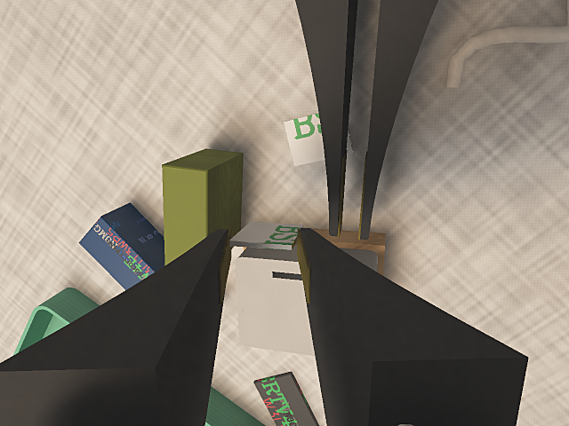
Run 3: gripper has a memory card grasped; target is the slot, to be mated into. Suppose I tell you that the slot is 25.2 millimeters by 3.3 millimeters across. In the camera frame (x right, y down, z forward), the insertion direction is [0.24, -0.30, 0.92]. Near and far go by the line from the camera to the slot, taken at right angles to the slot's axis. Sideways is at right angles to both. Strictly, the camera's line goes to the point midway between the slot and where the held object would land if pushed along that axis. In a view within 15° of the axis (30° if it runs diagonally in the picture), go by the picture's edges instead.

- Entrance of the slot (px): [297, 277]
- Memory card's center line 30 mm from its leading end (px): [261, 244]
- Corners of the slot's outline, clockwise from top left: [272, 271], [323, 276], [323, 282], [272, 277]
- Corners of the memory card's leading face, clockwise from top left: [250, 221], [303, 224], [303, 229], [250, 226]
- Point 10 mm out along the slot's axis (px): [293, 286]
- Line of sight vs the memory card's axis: 17.5 degrees
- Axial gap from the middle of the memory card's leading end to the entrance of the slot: 8.5 mm
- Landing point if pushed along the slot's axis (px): [281, 219]
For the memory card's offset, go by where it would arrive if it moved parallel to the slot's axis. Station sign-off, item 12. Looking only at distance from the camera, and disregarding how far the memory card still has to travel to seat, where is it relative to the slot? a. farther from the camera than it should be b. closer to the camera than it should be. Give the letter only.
b
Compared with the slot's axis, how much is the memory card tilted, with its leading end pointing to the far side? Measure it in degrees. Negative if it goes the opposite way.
6.9
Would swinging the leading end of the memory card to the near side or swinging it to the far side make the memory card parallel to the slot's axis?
Near side
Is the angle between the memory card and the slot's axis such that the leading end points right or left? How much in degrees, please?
Left, 0.5 degrees
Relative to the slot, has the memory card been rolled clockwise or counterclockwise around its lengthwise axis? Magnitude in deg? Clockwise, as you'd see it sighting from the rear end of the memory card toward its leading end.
Clockwise, 0.5 degrees
